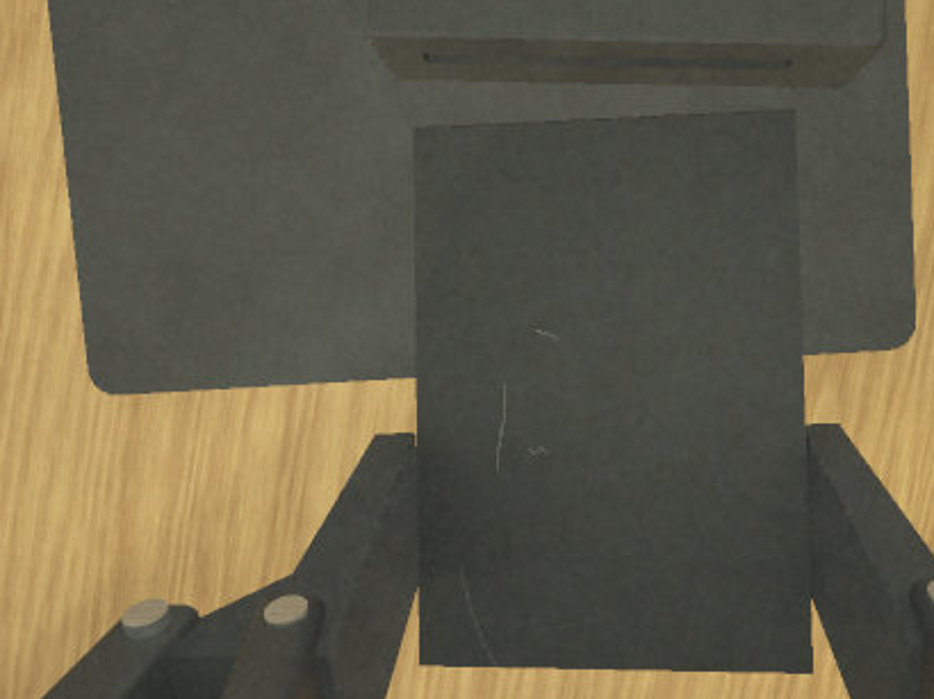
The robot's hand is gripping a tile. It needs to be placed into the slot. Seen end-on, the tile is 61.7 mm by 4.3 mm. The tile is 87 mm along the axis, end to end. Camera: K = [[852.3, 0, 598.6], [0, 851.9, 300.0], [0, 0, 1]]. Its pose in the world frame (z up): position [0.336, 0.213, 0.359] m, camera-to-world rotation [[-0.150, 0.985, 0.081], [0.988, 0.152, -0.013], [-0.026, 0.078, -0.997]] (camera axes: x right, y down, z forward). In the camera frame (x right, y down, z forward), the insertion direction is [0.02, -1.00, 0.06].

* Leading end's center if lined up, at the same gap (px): [606, 129]
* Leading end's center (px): [601, 121]
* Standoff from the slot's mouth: 11.7 mm
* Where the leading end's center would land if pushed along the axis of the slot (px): [602, 51]
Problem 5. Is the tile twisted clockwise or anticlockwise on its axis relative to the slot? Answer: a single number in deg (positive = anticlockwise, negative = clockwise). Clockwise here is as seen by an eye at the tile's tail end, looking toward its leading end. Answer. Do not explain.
7
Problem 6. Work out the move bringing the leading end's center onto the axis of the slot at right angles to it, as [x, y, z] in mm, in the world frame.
[0.6, 0.9, -5.0]
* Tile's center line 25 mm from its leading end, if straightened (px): [598, 274]
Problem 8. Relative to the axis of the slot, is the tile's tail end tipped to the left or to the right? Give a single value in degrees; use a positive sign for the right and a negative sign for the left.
2
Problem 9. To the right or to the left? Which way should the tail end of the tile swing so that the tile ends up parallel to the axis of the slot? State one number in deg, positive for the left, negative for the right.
2
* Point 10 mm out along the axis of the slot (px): [606, 120]
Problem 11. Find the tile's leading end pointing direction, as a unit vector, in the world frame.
[-0.98, -0.17, -0.12]
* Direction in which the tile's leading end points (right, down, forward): [-0.02, -1.00, 0.05]
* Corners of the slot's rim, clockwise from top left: [422, 53], [793, 60], [786, 70], [427, 63]
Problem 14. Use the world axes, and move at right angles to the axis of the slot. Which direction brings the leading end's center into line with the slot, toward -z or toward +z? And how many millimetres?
5.0 mm -z
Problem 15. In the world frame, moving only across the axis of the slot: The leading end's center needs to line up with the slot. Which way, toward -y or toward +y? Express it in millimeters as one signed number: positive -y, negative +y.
-0.9
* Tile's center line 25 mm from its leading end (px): [604, 274]
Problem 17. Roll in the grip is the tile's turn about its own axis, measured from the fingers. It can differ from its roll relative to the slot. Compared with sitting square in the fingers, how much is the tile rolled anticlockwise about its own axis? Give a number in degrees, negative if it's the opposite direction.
7
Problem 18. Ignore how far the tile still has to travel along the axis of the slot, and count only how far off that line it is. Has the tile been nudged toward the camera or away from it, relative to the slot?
Toward it
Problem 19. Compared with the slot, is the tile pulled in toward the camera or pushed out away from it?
Pulled in
